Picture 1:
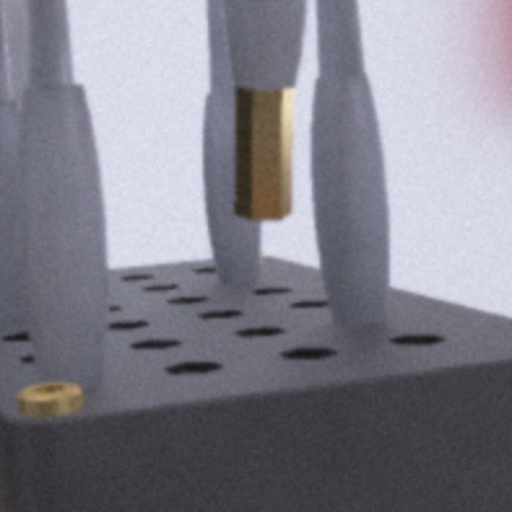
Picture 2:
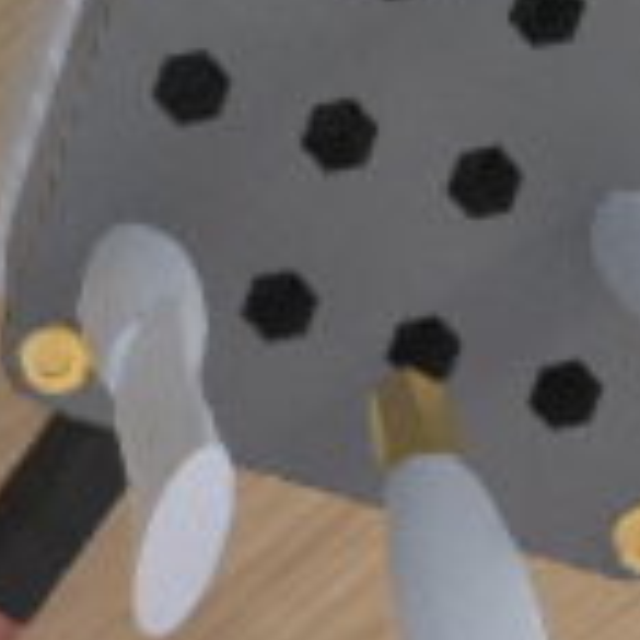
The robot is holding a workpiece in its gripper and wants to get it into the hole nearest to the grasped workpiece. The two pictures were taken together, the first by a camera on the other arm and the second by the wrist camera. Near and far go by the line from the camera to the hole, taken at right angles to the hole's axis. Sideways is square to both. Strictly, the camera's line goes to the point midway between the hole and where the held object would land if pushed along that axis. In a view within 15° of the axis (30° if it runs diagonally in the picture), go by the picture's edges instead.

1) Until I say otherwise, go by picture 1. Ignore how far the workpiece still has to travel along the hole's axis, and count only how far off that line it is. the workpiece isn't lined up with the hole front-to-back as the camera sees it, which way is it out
forward, toward the camera

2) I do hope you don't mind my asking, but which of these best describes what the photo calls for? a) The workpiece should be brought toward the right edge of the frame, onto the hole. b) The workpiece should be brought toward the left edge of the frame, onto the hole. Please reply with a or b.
a

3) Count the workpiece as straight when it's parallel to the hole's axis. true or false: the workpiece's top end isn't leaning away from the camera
true

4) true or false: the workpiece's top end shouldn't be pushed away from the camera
false

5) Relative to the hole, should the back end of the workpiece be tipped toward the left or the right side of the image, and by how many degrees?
Toward the left side, 4 degrees

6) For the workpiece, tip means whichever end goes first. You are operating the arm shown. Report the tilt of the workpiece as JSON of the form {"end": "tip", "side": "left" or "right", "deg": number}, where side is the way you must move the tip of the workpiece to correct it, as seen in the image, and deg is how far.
{"end": "tip", "side": "right", "deg": 4}

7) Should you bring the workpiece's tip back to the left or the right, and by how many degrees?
The right, 4°
